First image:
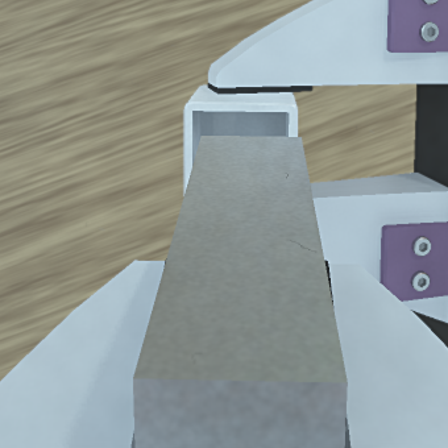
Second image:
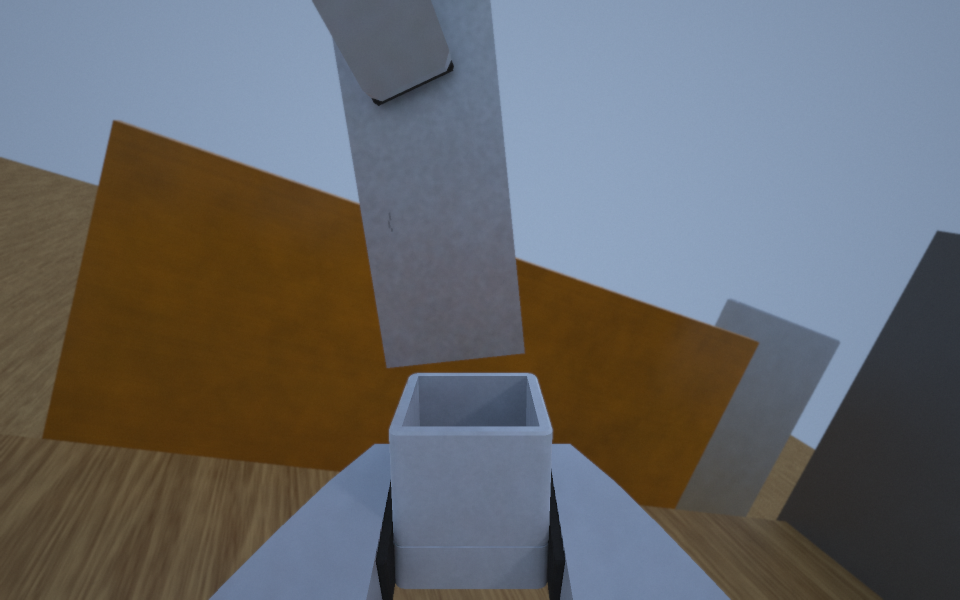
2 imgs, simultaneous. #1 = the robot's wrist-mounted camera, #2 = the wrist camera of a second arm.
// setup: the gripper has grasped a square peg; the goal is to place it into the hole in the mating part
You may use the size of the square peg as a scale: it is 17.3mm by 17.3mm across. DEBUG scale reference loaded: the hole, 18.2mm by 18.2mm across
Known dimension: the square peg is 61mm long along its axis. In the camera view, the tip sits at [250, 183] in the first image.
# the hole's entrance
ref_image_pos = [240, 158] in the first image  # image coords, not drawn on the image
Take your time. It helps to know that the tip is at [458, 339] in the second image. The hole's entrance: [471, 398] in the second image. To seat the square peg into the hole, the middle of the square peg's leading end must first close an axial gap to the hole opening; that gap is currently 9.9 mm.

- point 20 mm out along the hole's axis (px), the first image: [235, 190]
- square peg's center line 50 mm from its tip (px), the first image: [243, 380]
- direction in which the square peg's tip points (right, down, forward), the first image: [0.02, -0.20, 0.98]
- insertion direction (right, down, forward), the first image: [0.02, -0.08, 1.00]
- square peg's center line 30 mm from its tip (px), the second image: [429, 116]
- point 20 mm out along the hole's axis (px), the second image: [471, 266]
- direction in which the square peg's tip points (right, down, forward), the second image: [0.11, 0.97, 0.22]
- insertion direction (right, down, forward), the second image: [0.00, 0.98, 0.22]
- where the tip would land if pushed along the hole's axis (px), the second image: [459, 404]
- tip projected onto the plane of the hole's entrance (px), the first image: [251, 168]
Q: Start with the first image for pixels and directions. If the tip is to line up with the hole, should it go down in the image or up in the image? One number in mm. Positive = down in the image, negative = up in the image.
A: -1.8
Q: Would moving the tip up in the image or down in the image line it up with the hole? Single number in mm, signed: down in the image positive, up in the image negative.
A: -1.8
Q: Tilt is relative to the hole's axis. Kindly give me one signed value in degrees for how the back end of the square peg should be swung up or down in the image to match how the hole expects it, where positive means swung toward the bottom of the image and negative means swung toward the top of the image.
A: -6.4°
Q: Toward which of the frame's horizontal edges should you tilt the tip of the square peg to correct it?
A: Toward the bottom edge
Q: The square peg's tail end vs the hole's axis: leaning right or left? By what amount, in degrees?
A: right, 0.4°
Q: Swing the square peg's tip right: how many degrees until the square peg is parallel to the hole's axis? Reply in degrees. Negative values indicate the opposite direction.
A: +0.4
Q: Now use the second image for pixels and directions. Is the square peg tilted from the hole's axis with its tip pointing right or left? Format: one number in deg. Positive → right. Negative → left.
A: +6.5
